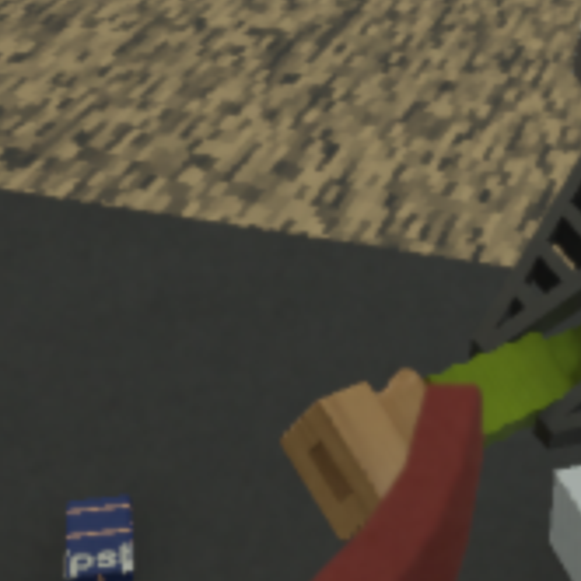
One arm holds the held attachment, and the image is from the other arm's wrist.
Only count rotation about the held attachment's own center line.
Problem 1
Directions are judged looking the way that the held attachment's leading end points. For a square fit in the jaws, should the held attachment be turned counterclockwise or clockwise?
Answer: clockwise
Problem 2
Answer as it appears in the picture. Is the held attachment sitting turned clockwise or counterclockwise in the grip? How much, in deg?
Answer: clockwise, 10°
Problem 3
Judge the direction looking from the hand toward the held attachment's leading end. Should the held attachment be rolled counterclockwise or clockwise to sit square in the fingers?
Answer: clockwise
